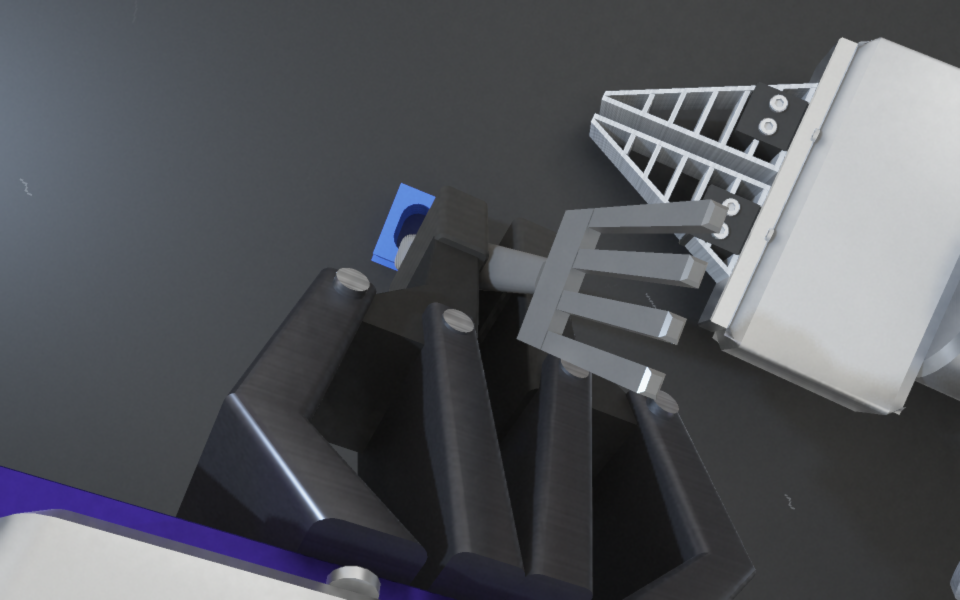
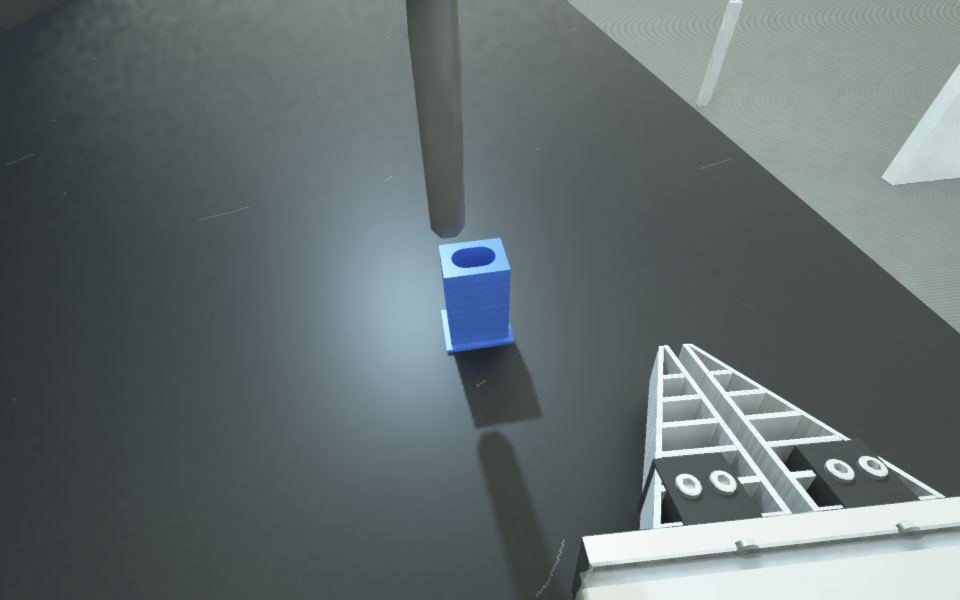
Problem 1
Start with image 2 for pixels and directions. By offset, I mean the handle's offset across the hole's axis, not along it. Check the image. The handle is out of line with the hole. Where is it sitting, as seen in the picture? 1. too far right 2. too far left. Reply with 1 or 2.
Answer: 2

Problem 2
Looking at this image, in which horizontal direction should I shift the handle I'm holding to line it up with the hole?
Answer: To the right.

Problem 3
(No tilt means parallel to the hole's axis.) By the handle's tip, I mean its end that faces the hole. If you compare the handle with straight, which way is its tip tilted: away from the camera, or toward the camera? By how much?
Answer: Away from the camera, 10 degrees

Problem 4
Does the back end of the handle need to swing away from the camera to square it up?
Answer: Yes

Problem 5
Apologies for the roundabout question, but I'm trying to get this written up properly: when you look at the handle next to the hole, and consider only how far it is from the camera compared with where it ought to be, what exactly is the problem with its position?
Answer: It's too close to the camera

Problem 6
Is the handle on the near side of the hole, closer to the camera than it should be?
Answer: Yes

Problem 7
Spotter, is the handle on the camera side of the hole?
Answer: Yes
